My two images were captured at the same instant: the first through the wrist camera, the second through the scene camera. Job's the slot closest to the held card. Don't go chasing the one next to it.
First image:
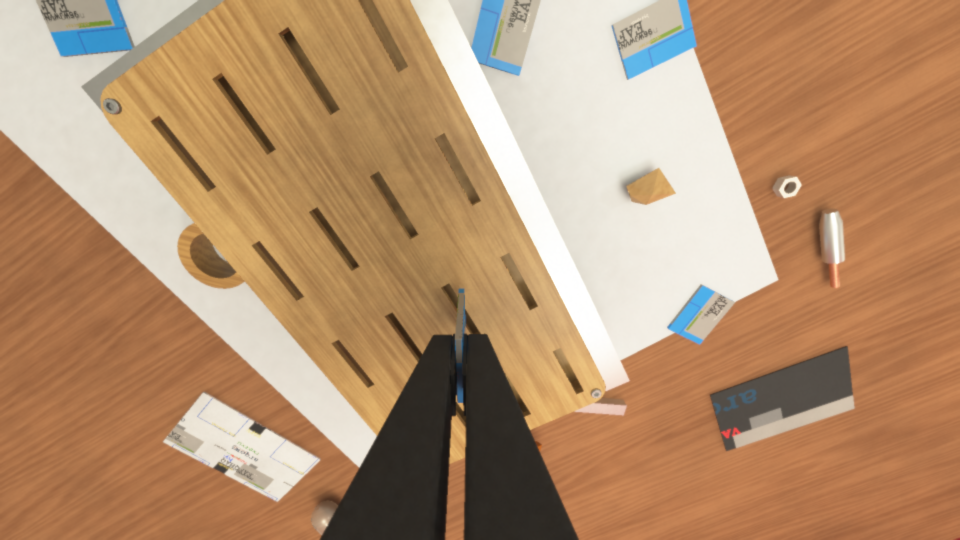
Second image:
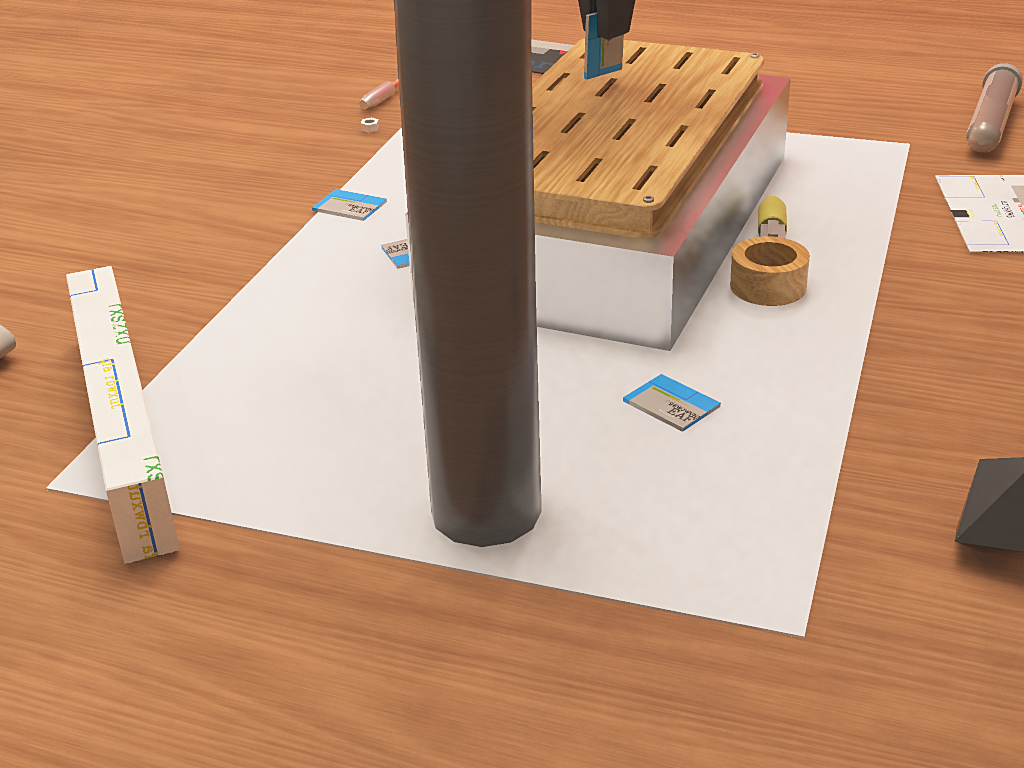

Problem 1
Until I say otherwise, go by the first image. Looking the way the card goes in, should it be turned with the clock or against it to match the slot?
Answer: Against it
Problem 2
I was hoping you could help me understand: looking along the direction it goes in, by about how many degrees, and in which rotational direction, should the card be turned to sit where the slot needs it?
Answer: 28° counterclockwise
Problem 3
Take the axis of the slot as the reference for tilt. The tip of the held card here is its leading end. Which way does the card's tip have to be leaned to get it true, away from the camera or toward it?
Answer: Away
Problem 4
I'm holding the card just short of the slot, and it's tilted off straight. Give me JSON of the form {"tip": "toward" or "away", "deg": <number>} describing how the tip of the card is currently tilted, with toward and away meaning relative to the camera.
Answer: {"tip": "toward", "deg": 3}
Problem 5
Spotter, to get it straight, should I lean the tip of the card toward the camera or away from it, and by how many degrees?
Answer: Away from the camera, 3°
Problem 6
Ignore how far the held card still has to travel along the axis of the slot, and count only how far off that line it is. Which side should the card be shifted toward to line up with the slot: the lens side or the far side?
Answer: the far side
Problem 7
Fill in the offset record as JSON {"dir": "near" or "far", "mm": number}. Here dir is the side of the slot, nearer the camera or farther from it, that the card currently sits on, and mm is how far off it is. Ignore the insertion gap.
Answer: {"dir": "near", "mm": 1.6}
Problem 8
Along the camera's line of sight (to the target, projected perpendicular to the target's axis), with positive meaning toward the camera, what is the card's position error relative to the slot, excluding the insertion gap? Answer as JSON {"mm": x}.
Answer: {"mm": 1.6}
